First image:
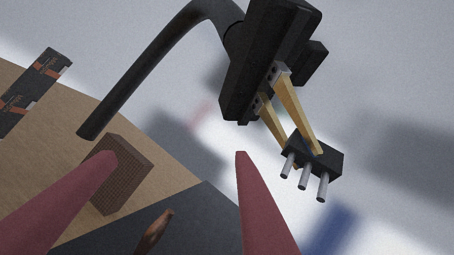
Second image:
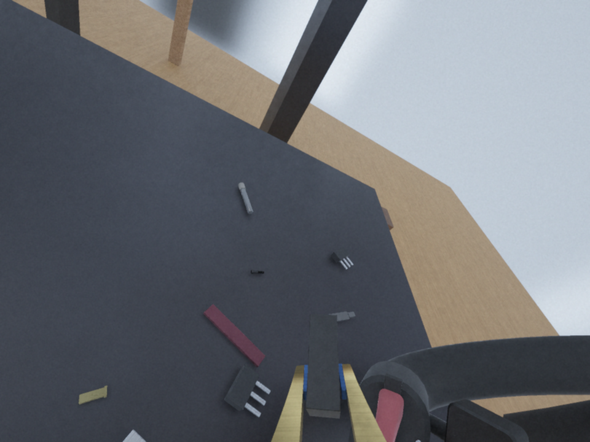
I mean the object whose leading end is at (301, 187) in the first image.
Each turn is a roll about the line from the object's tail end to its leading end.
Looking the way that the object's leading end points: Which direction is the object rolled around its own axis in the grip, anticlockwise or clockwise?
clockwise
